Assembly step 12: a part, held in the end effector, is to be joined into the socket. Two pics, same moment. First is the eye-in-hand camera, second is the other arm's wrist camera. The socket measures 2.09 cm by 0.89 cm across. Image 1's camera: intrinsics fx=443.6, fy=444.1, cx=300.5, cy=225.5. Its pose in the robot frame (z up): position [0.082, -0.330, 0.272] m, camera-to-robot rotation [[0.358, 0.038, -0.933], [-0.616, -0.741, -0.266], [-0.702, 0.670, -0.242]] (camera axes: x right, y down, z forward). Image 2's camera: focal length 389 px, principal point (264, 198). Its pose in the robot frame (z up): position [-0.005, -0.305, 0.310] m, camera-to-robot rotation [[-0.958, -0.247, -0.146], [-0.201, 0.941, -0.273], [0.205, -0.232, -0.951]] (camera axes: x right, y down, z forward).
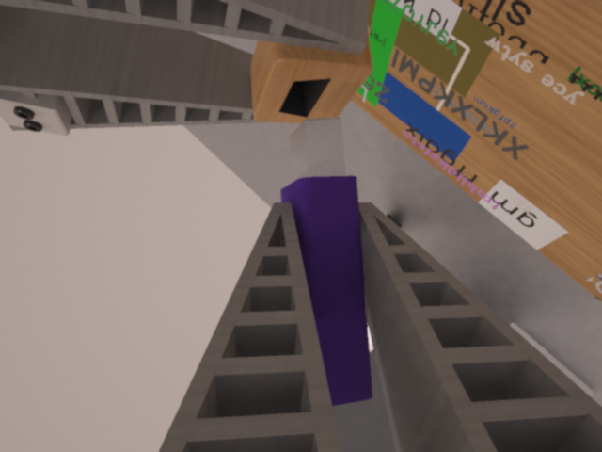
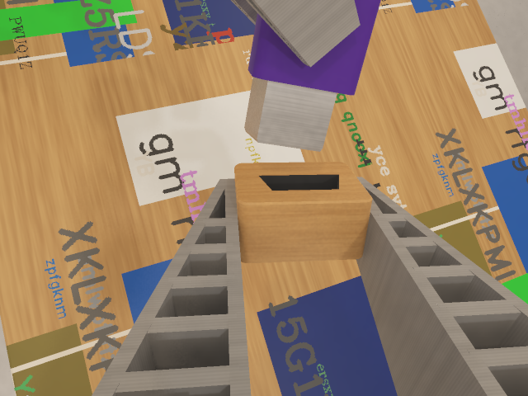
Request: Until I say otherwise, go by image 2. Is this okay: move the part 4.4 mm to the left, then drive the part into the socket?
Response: No. That move goes the wrong way. Tilt the part's tail end 9° to the left and 3° toward the viewer, pivoting on its leading end. Move the part 4.4 mm to the right. Then guide it straight in.
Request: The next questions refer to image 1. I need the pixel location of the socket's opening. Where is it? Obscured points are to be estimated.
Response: (302, 98)
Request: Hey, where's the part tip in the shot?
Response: (312, 127)
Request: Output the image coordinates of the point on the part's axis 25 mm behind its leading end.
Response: (319, 229)
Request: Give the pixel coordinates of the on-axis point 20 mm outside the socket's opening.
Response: (309, 171)
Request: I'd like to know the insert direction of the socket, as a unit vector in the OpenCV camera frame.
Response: [-0.09, -0.97, 0.21]
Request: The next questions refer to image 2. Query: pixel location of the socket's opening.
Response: (302, 182)
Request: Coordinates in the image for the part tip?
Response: (286, 142)
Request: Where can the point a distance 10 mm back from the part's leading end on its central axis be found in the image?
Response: (295, 99)
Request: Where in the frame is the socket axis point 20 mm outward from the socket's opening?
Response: (308, 100)
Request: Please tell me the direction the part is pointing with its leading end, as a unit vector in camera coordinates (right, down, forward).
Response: [-0.19, 0.90, 0.40]
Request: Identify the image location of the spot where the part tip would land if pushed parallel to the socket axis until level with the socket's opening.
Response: (284, 181)
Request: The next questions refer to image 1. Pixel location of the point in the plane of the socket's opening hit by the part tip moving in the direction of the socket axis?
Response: (308, 90)
